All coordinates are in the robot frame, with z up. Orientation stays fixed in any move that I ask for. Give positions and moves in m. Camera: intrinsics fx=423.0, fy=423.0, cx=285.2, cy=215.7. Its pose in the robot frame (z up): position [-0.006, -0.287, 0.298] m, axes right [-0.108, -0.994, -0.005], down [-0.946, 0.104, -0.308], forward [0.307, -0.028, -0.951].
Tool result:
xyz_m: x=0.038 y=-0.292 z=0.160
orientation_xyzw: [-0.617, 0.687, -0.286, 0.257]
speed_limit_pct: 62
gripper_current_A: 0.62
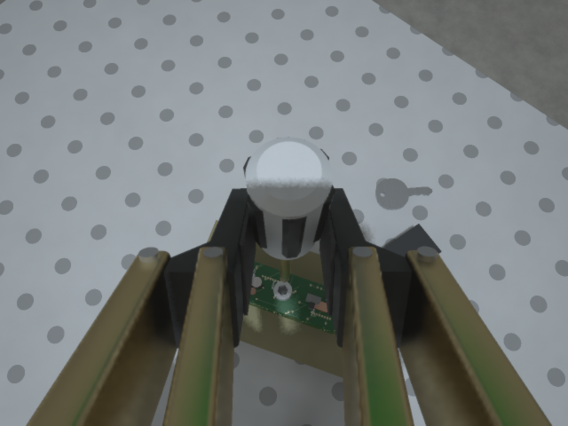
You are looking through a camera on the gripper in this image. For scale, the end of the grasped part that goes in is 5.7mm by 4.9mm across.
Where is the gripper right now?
x=0.038 y=-0.292 z=0.160
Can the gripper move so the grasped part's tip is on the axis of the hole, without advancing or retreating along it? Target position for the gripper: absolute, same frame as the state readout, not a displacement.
x=0.035 y=-0.290 z=0.160
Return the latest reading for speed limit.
62%
